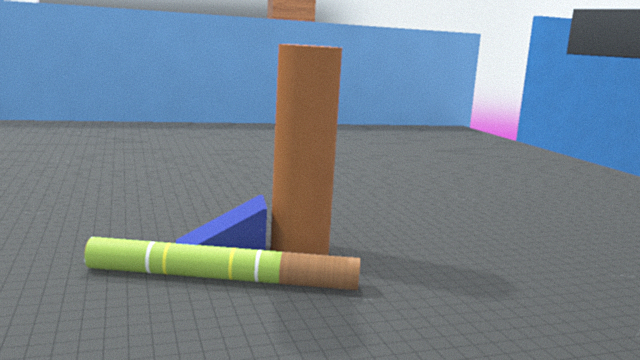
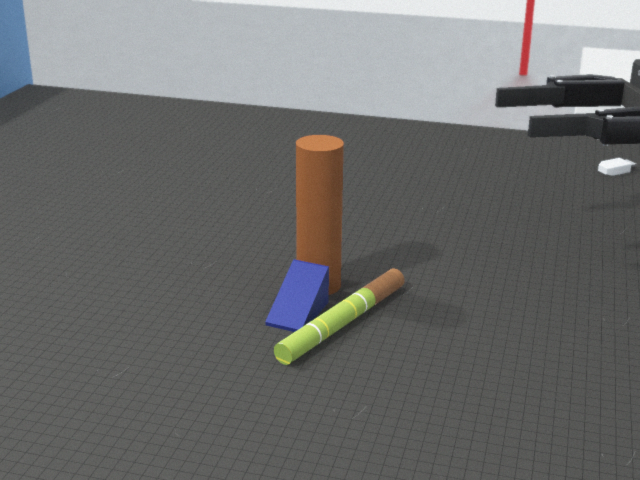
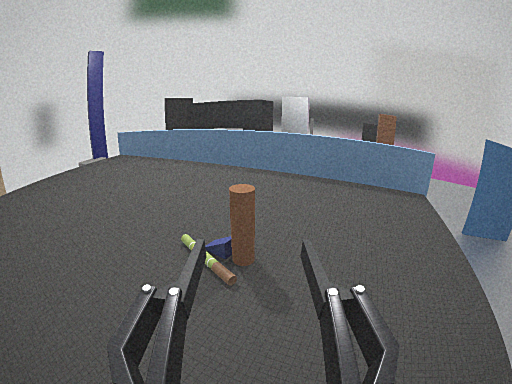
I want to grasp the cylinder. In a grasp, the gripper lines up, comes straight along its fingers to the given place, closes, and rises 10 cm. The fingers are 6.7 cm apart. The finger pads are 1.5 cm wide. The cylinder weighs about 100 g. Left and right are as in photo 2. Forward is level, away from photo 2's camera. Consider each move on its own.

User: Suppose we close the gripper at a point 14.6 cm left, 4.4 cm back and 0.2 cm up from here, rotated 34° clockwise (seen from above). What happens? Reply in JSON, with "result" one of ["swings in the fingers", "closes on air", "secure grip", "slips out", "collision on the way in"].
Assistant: {"result": "closes on air"}

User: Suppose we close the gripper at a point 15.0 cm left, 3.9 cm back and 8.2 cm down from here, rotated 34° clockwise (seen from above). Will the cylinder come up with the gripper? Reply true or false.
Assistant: true

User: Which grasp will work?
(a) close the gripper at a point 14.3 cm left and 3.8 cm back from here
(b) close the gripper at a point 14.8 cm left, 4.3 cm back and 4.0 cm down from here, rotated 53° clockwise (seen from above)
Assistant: (b)

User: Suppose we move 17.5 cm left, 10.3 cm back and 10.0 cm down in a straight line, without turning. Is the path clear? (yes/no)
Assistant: no

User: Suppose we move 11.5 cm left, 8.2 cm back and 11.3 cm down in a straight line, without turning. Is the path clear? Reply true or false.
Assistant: false

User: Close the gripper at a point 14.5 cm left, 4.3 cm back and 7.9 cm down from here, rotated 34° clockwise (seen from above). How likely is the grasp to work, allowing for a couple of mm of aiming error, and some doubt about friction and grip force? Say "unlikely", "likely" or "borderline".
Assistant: likely
